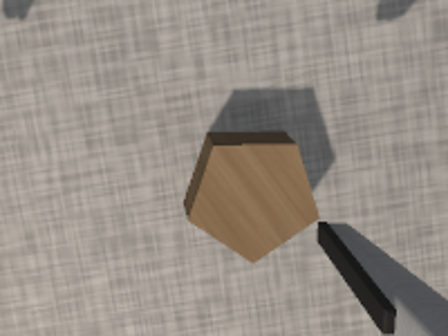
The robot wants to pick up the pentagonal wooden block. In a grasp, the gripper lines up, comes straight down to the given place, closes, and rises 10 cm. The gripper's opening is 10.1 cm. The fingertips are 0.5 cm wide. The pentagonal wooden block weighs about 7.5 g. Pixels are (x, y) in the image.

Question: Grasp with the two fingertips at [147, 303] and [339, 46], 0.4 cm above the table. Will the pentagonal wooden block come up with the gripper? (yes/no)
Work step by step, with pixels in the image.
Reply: Way in: clear.
The fingers overlap it by 0.9 cm from their tips.
Width at the pads: 3.5 cm
Once gripped, the pads press on it about 20° from head-on.
Weight: about 7.5 g
Center of mass: [249, 190], 0.4 cm horizontally from the middle of where it's gripped
The pads can hold that.
Answer: yes
